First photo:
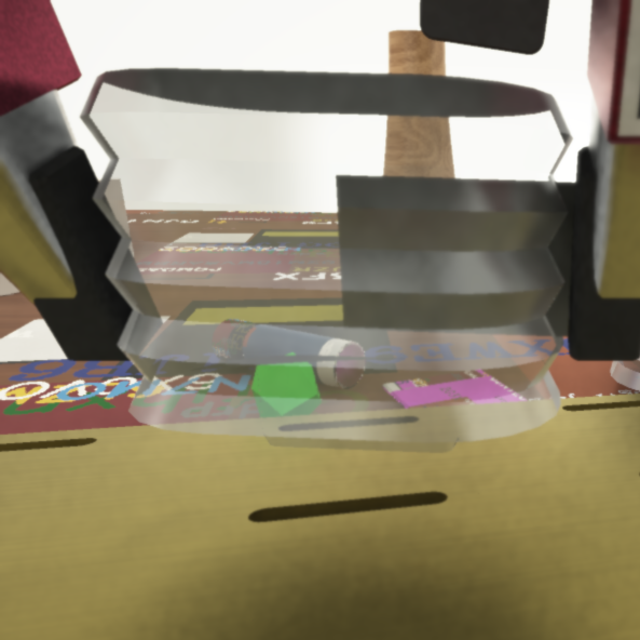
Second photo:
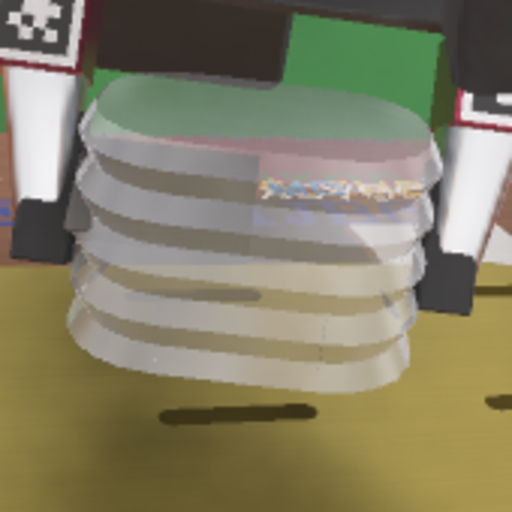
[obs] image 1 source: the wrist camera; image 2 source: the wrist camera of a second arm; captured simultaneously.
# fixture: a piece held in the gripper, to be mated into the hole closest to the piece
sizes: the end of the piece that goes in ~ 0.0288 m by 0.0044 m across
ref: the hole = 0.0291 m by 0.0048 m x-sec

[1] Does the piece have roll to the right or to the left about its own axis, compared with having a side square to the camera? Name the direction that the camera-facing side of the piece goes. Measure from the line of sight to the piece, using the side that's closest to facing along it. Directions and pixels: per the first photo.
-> left
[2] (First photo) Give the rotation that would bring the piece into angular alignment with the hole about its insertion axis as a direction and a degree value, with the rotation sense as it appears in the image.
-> anticlockwise 17 deg
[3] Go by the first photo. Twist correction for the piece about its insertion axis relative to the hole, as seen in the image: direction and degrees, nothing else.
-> counterclockwise 17°
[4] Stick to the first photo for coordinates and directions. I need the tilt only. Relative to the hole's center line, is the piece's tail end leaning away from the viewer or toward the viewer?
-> toward
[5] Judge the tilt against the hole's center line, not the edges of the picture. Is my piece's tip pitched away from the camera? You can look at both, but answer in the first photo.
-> Yes.
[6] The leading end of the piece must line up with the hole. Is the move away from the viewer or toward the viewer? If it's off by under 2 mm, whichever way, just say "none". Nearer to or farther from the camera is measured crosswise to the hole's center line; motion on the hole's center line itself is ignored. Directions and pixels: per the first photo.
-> none
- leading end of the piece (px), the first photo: [361, 444]
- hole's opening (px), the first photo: [351, 506]
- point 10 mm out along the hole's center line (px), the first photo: [347, 443]
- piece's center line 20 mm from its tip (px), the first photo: [355, 310]
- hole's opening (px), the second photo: [239, 414]
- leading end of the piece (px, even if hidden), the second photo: [235, 368]
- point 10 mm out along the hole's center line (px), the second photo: [246, 366]
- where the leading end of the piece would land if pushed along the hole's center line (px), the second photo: [228, 415]
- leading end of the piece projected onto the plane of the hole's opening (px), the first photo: [365, 504]
